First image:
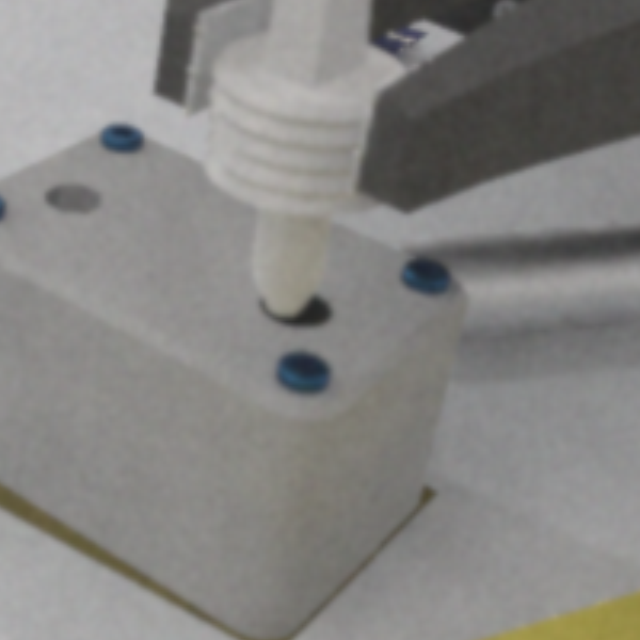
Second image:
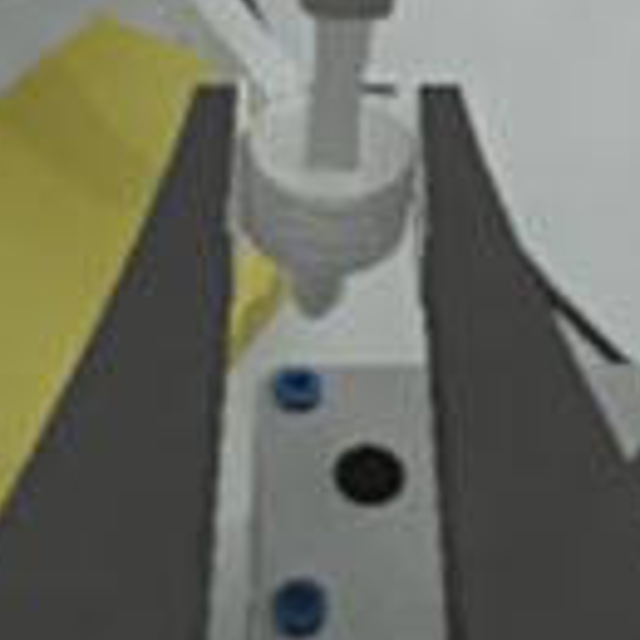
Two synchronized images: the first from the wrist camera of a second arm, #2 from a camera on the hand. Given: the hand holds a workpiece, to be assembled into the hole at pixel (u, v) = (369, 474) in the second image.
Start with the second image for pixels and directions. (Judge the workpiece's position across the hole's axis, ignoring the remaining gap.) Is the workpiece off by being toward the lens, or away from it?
Away from the lens, 14.9 mm.
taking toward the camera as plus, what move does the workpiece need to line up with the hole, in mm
+14.9 mm
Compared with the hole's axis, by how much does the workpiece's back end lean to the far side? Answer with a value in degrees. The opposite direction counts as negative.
0
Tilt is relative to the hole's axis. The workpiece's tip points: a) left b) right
a
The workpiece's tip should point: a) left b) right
b
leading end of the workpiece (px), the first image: (282, 307)
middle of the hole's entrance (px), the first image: (296, 307)
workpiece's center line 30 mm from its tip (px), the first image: (318, 37)
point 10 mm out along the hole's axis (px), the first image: (309, 233)
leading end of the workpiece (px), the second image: (313, 310)
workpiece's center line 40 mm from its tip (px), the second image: (339, 48)
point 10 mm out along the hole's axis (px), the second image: (372, 418)
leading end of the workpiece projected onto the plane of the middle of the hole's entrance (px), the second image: (312, 367)
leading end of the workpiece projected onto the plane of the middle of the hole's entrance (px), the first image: (268, 387)
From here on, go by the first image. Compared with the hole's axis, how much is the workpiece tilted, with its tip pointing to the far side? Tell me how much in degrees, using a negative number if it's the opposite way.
-1
